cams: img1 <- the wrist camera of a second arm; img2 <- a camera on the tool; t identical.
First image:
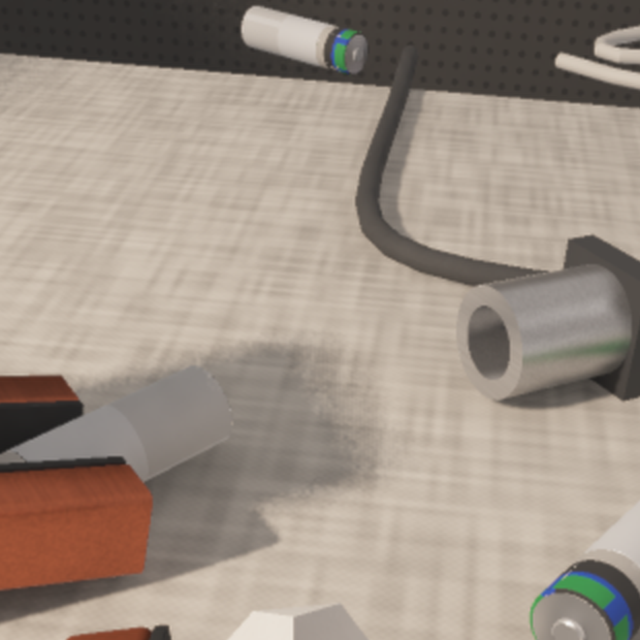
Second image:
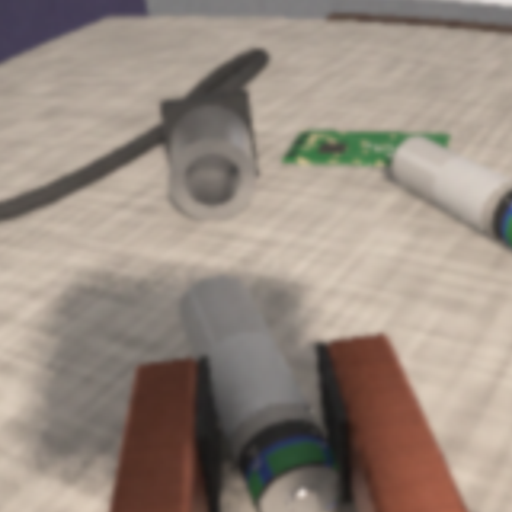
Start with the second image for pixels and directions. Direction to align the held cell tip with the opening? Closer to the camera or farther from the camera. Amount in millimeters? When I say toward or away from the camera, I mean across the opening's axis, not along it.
closer, 0.4 mm
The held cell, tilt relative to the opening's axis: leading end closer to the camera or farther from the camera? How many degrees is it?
closer, 5°
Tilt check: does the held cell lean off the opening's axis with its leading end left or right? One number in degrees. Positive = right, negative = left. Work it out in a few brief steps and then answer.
Leading end at [213, 304]
50 mm back along its center line: [301, 496]
If it were straight, that would be at [222, 488]
The difference has a component of 80.0 px right
At about 6.8 px/mm, that's 80.0 / 6.8 = 11.8 mm
Its back end leans asin(11.8 / 50) = 14° that way, so its leading end points left
Answer: -14
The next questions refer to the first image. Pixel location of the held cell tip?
[209, 402]
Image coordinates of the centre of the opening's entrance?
[488, 343]
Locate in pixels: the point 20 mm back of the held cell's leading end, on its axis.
[115, 448]
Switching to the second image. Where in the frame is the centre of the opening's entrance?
[212, 180]
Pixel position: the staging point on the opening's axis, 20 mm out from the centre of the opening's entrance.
[214, 213]
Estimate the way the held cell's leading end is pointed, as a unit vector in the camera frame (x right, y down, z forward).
[-0.27, -0.61, 0.74]
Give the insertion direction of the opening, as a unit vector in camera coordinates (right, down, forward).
[-0.03, -0.58, 0.82]
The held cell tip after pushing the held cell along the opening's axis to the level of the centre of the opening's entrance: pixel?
[208, 181]
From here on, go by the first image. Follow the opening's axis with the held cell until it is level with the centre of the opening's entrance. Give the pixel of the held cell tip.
[484, 342]
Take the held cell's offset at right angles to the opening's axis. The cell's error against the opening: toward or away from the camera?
Away
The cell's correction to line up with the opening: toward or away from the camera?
Toward
